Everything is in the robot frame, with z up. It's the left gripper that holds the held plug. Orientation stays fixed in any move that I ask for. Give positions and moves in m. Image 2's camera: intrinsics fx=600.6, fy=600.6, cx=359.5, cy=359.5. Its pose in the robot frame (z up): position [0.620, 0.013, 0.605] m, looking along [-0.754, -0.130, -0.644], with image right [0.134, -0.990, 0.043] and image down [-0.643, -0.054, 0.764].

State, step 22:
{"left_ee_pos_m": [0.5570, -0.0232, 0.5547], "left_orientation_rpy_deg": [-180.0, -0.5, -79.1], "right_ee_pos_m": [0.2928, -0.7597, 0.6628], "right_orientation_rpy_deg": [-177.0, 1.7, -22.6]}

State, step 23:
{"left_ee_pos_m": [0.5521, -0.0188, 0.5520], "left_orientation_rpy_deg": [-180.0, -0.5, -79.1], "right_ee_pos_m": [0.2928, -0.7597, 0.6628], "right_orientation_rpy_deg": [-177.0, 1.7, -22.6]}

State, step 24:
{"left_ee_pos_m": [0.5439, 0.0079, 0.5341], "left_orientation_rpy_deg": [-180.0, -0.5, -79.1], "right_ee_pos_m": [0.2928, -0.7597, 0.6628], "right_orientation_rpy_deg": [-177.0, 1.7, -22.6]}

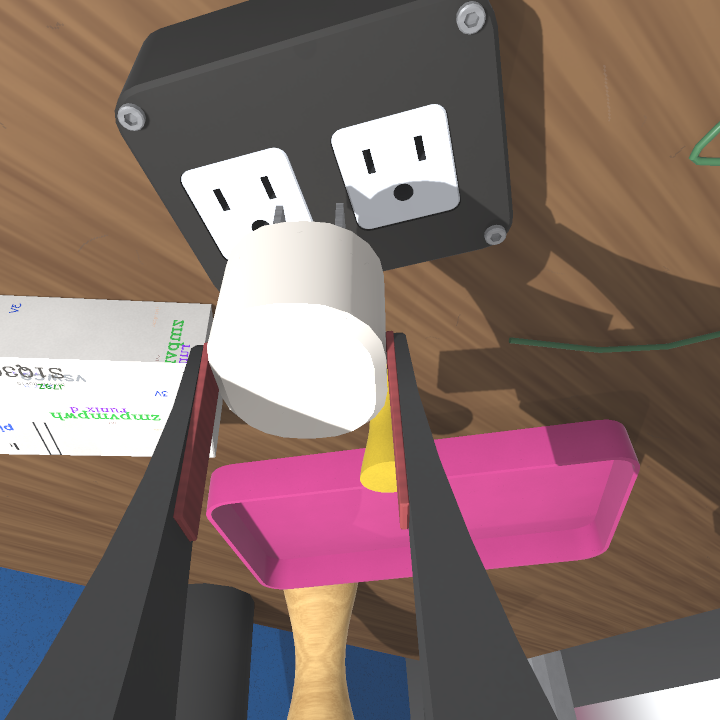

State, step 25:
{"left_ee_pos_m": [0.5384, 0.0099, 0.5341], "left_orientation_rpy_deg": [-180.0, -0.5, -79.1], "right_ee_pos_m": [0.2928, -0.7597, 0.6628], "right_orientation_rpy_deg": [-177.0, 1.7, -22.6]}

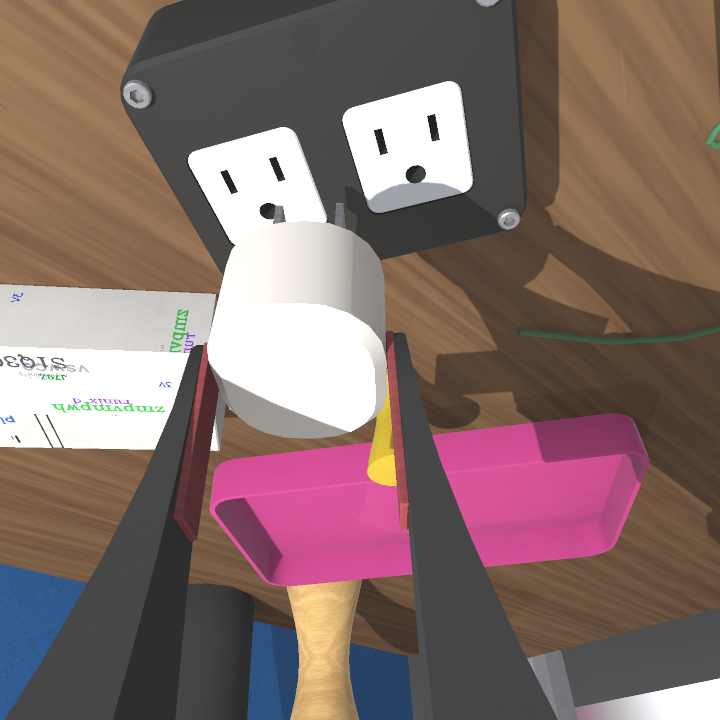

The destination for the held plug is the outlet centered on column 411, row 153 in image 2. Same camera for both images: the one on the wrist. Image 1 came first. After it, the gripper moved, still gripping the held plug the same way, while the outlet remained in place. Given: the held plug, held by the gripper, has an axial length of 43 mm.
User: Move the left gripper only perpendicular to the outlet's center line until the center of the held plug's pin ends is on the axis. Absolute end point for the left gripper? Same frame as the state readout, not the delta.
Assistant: [0.5457, -0.0130, 0.5341]
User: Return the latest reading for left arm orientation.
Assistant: [-180.0, -0.5, -79.1]
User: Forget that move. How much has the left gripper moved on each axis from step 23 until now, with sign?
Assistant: [-0.0137, 0.0287, -0.0179]
